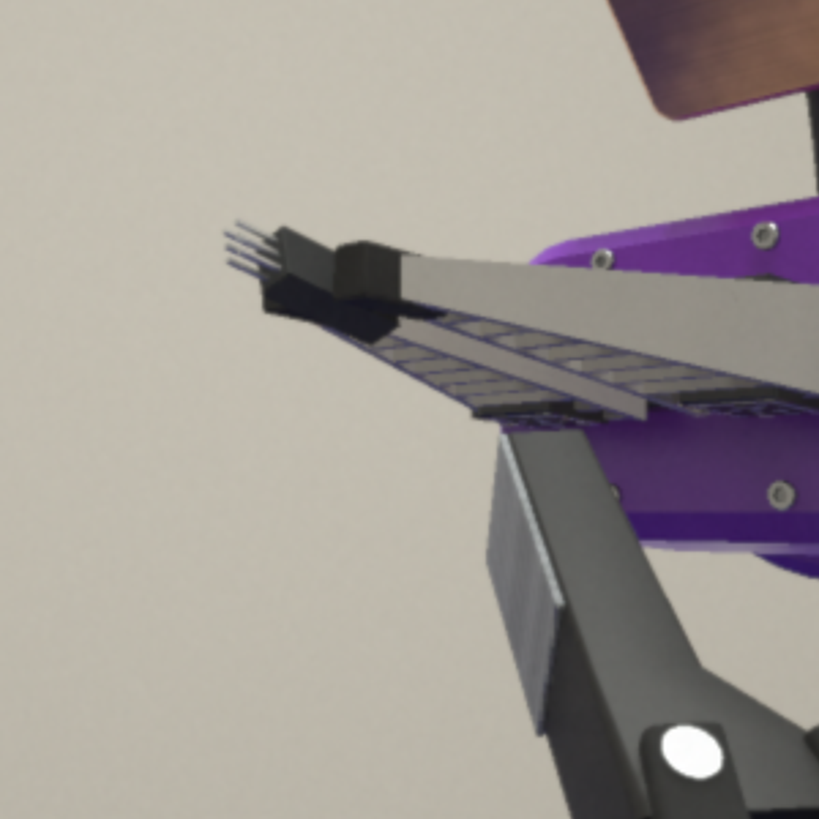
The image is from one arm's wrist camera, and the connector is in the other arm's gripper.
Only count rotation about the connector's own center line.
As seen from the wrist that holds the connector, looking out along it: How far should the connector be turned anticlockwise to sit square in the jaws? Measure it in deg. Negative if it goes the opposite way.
+25

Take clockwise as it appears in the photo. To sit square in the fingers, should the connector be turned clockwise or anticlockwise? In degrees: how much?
Clockwise, 25 deg

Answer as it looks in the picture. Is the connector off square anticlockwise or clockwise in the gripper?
Anticlockwise
